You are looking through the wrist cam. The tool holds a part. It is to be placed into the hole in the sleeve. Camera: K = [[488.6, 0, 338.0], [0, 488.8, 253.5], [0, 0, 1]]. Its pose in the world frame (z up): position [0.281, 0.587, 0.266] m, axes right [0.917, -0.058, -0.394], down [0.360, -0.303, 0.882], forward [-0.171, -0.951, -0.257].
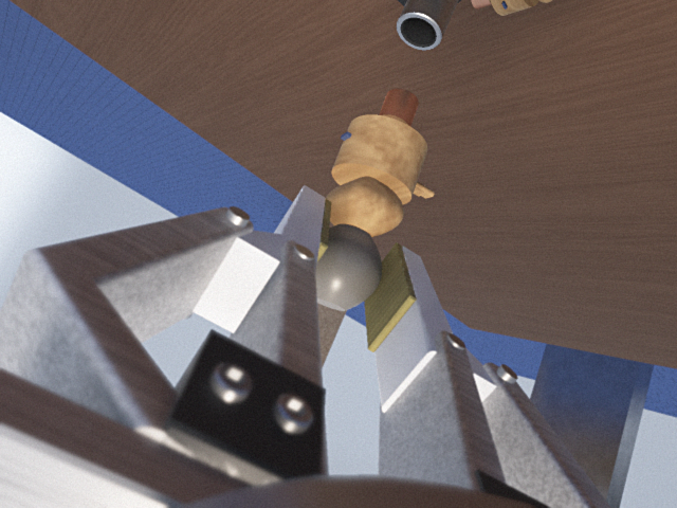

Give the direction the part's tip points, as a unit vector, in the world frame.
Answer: [-0.06, 0.03, -1.00]
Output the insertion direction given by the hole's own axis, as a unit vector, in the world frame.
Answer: [0.00, 0.00, -1.00]
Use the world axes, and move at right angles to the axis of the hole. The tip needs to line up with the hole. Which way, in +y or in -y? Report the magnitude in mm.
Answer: +y, 6.4 mm
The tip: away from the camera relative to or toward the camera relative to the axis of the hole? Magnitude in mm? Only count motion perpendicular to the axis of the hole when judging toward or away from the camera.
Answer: away, 5.6 mm
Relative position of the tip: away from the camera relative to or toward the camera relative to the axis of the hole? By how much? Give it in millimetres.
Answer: away, 5.6 mm
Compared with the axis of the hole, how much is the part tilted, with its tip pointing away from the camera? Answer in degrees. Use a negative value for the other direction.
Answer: -1
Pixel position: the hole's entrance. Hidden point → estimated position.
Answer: [418, 32]
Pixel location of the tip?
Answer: [402, 98]
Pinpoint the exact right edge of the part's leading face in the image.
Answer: [417, 104]
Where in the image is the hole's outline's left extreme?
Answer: [402, 25]
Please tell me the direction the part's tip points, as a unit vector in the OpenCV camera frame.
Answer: [0.34, -0.91, 0.24]
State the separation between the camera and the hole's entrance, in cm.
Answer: 18.7 cm
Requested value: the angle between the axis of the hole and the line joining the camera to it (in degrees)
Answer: 49°
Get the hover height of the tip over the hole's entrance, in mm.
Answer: 22.2 mm
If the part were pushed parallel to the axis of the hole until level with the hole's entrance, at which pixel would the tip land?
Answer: [425, 48]
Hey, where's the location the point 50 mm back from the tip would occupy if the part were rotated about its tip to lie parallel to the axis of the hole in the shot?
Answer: [346, 224]
